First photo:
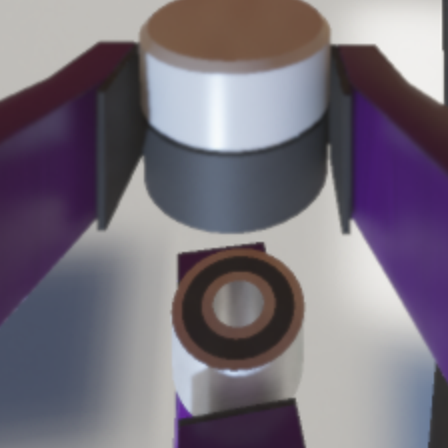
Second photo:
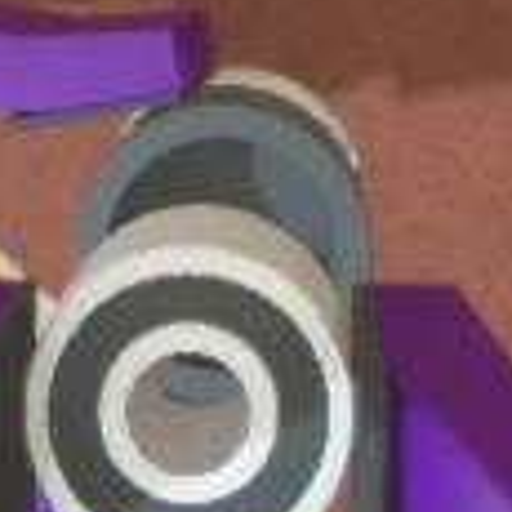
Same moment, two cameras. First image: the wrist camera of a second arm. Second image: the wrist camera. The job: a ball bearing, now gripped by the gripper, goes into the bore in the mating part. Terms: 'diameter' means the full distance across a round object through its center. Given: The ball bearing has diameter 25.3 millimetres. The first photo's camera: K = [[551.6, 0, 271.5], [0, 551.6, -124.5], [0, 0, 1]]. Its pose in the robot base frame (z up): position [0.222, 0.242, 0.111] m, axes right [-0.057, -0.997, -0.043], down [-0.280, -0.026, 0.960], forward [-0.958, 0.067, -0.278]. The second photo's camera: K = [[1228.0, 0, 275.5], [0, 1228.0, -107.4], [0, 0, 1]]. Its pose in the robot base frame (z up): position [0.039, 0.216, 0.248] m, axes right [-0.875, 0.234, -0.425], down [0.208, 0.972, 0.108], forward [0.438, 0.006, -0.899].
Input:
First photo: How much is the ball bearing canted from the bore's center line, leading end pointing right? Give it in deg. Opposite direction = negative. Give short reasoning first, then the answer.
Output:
Leading end at [238, 302]
10 mm back along its center line: [238, 347]
If it were straight, that would be at [238, 347]
The difference has a component of 0.3 px left
At about 5.18 px/mm, that's 0.3 / 5.18 = 0.1 mm
Its tail end leans asin(0.1 / 10) = 1° that way, so its leading end points right
Answer: 1
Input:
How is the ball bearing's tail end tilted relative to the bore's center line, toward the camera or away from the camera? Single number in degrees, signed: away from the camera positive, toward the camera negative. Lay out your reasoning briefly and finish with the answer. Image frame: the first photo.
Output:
Leading end at [238, 302]
10 mm back along its center line: [238, 347]
If it were straight, that would be at [238, 347]
The difference has a component of 0.0 px toward the camera
At about 5.14 px/mm, that's 0.0 / 5.14 = 0.0 mm
Its tail end leans asin(0.0 / 10) = 0° that way
Answer: 0
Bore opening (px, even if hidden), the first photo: [236, 163]
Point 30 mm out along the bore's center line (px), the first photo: [238, 306]
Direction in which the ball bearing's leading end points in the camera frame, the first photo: [0.01, -0.99, -0.15]
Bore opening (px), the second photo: [222, 254]
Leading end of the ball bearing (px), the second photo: [201, 352]
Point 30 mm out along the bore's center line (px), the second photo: [200, 356]
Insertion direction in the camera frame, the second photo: [0.02, 0.00, 1.00]
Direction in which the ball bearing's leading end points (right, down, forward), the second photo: [0.02, 0.00, 1.00]
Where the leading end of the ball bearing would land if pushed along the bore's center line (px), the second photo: [221, 253]
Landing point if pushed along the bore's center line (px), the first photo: [237, 163]
